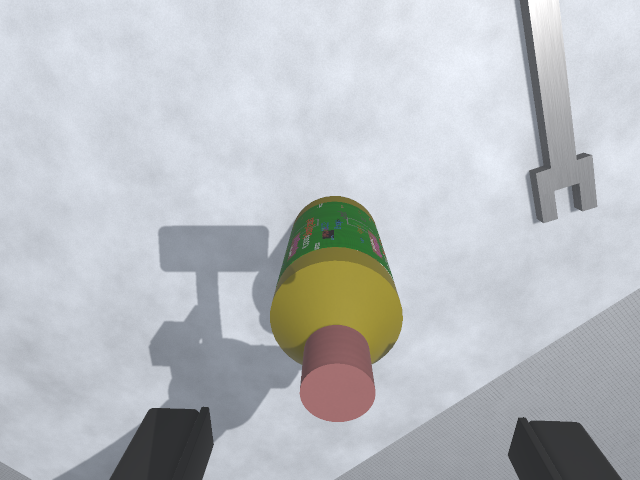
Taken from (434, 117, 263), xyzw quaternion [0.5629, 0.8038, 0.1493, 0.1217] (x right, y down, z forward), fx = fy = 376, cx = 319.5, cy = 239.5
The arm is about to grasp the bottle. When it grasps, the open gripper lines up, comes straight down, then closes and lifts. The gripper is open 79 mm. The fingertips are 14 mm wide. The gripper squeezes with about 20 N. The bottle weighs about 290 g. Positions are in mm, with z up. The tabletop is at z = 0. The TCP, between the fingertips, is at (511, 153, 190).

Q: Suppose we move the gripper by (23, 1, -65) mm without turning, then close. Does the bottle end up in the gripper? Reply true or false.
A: true

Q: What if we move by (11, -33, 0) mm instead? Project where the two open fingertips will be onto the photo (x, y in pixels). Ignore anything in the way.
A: (83, 420) and (379, 430)

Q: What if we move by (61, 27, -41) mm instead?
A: (266, 460) and (450, 467)

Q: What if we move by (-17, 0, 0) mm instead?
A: (227, 379) and (547, 389)

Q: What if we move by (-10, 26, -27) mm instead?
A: (318, 357) and (561, 364)
